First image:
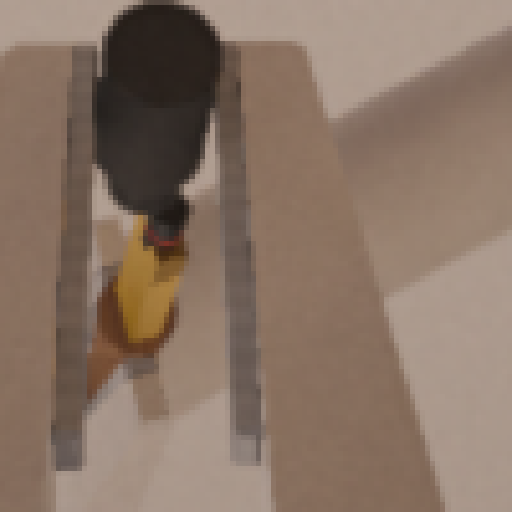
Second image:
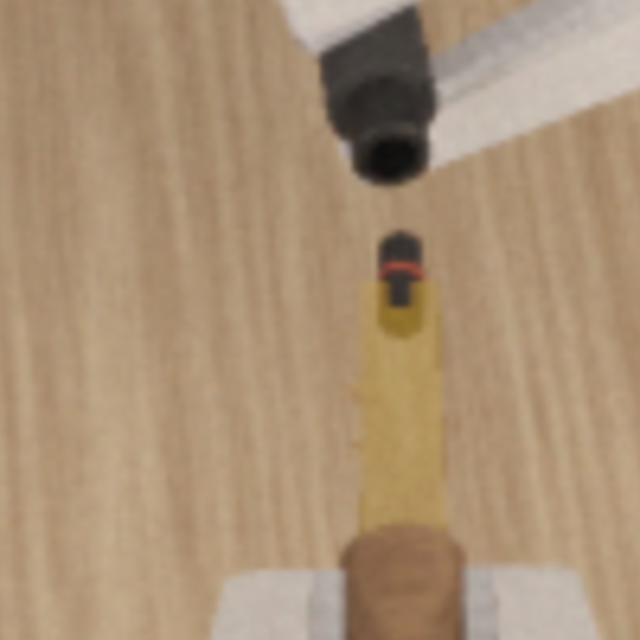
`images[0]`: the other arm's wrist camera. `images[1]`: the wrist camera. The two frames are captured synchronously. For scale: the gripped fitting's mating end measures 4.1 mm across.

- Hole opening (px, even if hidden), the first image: [143, 181]
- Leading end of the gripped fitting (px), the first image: [171, 207]
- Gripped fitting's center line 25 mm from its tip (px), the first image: [145, 285]
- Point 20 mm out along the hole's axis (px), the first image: [129, 270]
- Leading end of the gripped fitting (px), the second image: [400, 248]
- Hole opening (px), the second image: [391, 158]
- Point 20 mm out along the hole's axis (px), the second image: [420, 314]
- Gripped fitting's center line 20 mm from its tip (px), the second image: [401, 417]
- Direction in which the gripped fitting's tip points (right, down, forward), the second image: [-0.05, -0.63, 0.78]
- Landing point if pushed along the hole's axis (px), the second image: [389, 189]
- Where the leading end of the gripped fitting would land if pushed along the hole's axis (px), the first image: [178, 170]

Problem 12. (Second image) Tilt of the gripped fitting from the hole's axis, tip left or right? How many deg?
6 degrees right

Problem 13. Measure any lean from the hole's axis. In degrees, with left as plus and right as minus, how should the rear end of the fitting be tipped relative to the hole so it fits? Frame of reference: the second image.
-6°

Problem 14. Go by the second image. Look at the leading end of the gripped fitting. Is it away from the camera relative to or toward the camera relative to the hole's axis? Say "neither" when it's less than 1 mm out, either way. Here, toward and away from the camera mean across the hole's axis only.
Away

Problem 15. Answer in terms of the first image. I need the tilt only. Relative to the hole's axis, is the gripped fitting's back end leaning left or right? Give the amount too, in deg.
3 degrees left

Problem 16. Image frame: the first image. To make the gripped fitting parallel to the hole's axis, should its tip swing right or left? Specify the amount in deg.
3 degrees left
